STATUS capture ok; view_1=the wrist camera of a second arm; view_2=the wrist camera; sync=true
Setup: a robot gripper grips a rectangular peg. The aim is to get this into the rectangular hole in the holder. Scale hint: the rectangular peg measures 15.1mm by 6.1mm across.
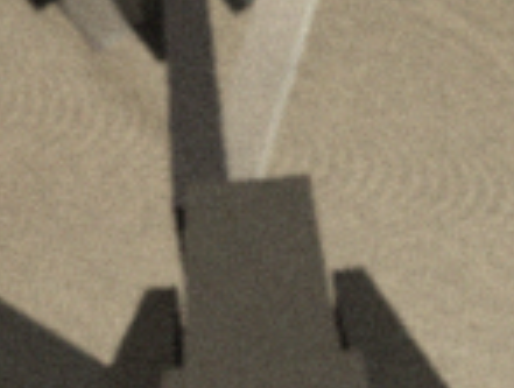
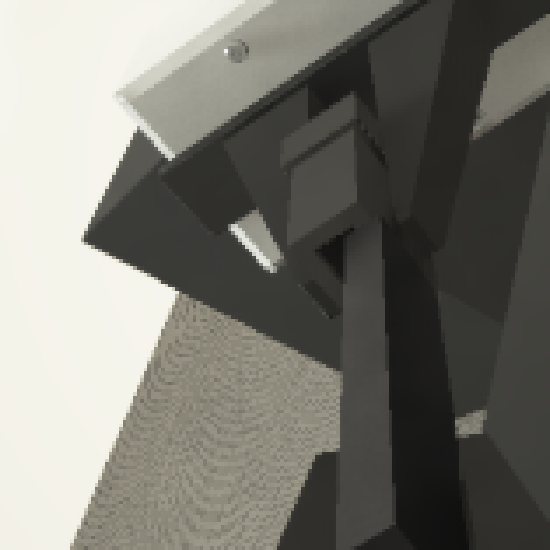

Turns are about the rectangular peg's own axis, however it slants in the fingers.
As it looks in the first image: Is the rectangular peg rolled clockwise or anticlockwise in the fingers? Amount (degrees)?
Clockwise, 28 degrees
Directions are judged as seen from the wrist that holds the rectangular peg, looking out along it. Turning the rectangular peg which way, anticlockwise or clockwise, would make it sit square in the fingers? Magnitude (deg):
Clockwise, 28 degrees
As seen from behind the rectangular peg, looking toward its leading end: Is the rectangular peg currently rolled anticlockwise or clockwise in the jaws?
Anticlockwise
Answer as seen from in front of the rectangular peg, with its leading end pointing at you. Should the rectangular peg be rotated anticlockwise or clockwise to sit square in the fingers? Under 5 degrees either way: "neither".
Anticlockwise
